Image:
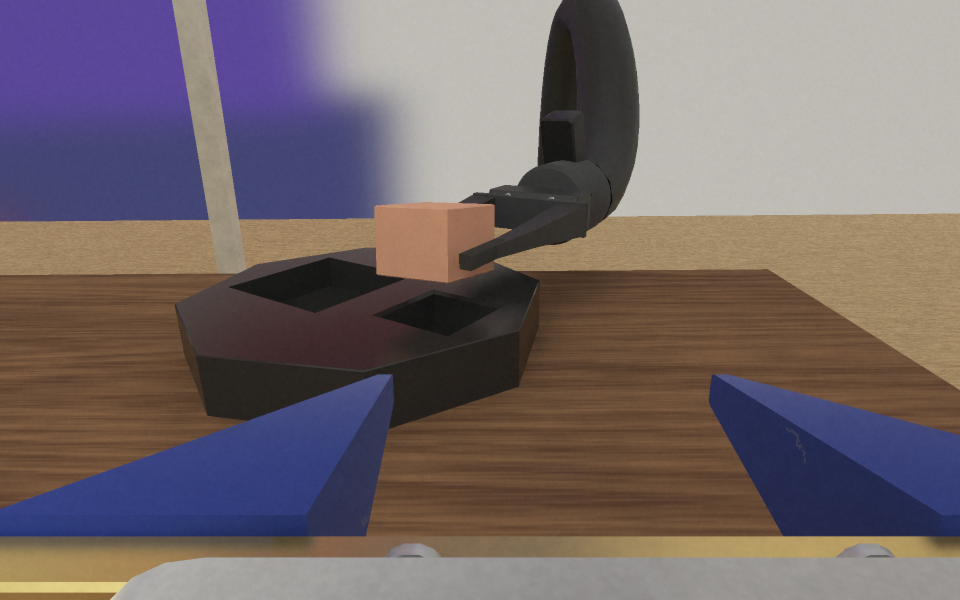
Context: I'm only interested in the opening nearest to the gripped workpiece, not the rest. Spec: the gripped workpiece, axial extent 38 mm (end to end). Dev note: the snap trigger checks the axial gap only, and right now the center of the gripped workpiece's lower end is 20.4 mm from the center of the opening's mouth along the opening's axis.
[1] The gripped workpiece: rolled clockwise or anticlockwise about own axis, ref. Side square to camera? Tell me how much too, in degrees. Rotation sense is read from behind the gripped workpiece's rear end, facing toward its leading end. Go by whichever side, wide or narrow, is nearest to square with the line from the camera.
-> 35.3° clockwise
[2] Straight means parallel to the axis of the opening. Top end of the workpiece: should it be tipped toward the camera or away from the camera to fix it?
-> toward
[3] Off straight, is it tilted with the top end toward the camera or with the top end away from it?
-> Top away
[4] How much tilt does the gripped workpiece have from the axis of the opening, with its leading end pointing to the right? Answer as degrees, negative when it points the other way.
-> -1.3
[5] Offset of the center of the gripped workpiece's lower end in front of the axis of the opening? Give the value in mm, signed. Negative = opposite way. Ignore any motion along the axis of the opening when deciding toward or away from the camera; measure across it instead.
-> -5.3
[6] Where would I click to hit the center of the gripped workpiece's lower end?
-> (436, 273)
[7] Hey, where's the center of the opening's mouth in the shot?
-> (439, 310)
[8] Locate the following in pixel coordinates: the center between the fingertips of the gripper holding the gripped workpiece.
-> (421, 255)
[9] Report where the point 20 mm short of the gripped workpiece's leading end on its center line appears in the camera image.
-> (436, 237)
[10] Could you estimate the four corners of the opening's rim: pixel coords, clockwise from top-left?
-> (377, 314), (433, 290), (500, 306), (447, 334)
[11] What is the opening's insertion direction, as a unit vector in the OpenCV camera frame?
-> [0.01, 0.94, 0.34]
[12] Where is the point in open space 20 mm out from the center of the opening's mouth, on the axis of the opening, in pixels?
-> (438, 276)
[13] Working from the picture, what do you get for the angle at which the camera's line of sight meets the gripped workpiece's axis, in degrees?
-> 80.3
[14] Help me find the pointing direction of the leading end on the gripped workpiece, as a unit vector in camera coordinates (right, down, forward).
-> [0.00, 0.98, 0.21]
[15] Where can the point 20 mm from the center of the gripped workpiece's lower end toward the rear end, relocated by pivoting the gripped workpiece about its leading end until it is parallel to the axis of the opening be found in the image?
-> (435, 238)
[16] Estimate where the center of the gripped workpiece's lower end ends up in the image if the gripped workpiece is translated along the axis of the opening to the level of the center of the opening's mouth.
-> (438, 307)
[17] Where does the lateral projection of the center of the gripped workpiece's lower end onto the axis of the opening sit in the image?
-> (438, 275)
